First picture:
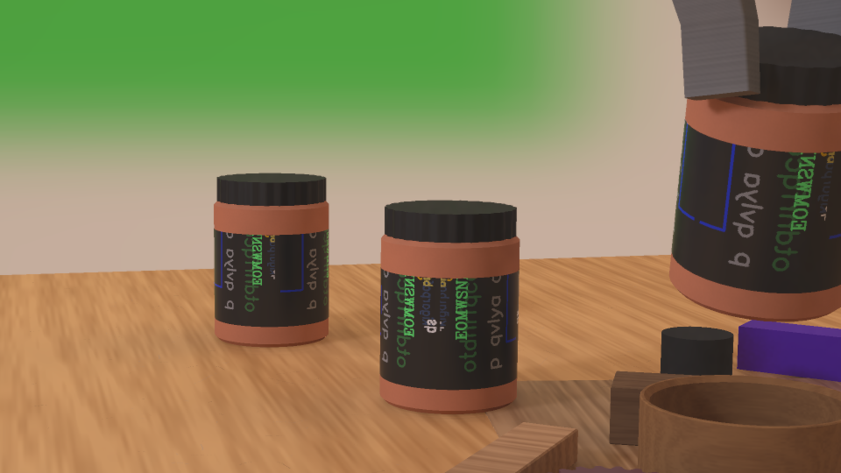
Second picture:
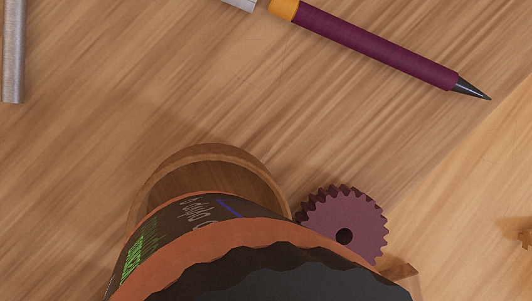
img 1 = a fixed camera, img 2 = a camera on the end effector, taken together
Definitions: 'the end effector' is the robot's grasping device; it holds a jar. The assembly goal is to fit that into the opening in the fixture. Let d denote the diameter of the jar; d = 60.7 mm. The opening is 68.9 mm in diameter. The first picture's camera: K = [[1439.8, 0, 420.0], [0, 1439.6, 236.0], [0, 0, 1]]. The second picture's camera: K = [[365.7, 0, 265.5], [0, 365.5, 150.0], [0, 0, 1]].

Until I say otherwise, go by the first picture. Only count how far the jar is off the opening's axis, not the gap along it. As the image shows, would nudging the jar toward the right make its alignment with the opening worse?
Yes

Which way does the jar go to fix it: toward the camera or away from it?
Toward the camera, 0.7 mm.

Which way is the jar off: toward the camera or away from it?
Away from the camera, 0.7 mm.

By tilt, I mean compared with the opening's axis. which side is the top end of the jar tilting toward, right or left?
right

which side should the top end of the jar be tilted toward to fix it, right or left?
left

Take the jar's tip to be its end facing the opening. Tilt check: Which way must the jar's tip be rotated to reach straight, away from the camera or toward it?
The tip must be rotated 13° toward the camera.

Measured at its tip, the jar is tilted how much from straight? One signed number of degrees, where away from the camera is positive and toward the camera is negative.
+13°
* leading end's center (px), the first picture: (757, 288)
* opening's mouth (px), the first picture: (749, 399)
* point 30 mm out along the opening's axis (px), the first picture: (753, 314)
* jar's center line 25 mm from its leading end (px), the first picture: (765, 220)
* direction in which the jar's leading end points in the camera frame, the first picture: [-0.03, 0.93, 0.36]
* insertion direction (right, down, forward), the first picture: [-0.01, 0.99, 0.13]
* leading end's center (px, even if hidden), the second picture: (206, 276)
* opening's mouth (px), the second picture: (211, 234)
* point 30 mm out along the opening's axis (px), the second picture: (210, 265)
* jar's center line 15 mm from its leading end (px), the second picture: (213, 291)
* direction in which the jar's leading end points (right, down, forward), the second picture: [-0.29, 0.01, 0.96]
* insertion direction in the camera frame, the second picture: [-0.13, -0.16, 0.98]
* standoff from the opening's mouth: 39.1 mm
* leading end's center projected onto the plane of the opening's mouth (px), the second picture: (209, 233)
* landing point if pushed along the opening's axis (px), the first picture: (752, 398)
